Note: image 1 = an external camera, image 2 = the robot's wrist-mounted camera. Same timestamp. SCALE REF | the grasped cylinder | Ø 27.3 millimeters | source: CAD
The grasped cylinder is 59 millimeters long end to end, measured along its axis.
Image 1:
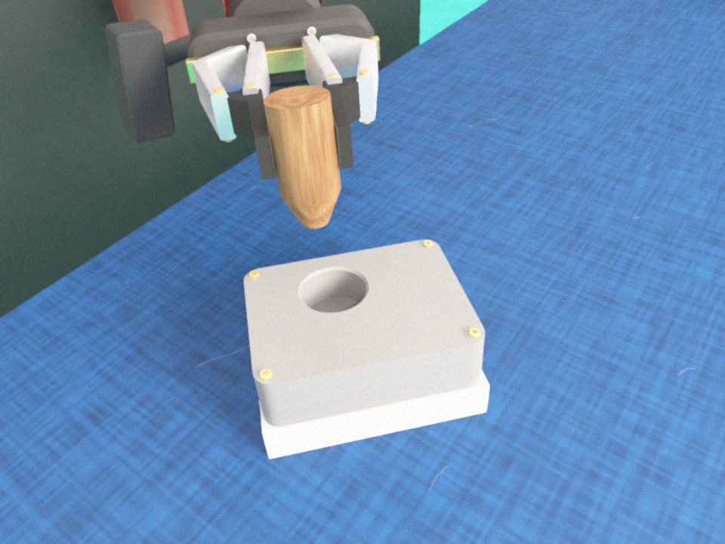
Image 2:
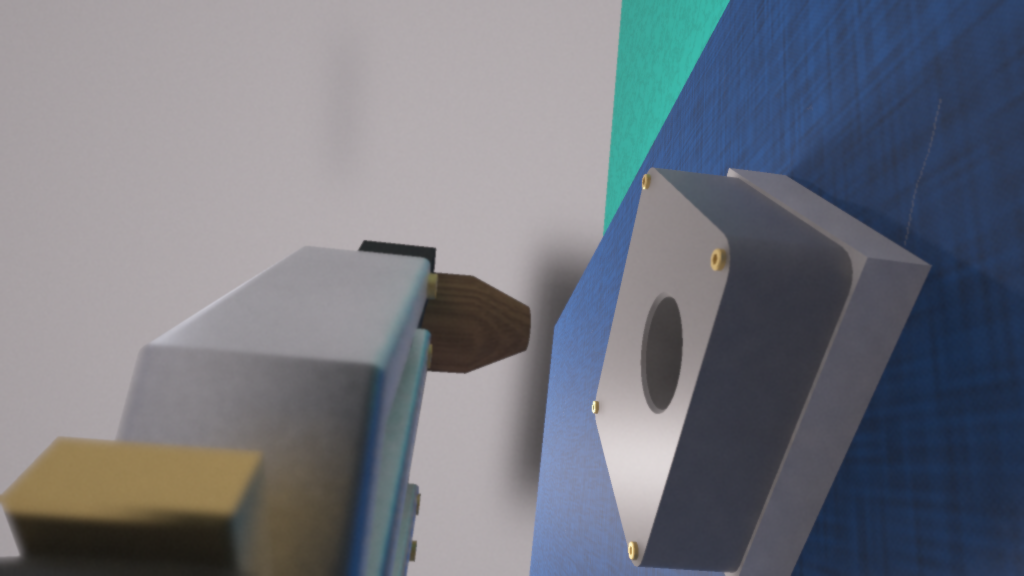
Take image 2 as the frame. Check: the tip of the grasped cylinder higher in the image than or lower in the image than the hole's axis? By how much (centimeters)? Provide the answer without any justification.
0.31 cm higher

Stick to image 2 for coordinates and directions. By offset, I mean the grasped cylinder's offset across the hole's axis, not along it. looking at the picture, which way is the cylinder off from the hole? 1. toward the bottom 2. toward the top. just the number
2

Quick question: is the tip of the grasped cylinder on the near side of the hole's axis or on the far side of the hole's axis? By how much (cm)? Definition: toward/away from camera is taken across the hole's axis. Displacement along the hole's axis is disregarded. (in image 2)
0.40 cm to the near side

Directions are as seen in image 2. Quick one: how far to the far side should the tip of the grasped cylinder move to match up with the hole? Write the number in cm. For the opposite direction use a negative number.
+0.40

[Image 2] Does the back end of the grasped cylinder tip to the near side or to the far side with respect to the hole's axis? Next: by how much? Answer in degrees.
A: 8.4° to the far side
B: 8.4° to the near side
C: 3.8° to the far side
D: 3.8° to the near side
D

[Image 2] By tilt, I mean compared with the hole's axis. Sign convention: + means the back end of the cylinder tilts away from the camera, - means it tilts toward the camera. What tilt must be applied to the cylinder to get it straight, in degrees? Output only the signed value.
+3.8
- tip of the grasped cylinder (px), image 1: (315, 221)
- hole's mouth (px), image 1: (333, 288)
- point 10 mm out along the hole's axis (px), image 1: (331, 273)
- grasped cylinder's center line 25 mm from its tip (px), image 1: (308, 172)
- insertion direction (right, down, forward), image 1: [0.06, 0.79, 0.61]
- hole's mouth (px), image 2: (659, 352)
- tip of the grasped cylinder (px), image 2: (526, 328)
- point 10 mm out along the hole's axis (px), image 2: (626, 349)
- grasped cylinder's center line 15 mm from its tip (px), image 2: (473, 324)
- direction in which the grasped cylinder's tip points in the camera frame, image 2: [0.99, 0.08, 0.15]
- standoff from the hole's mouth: 4.01 cm
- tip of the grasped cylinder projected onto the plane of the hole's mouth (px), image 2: (665, 341)
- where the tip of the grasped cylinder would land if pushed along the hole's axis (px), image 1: (323, 288)
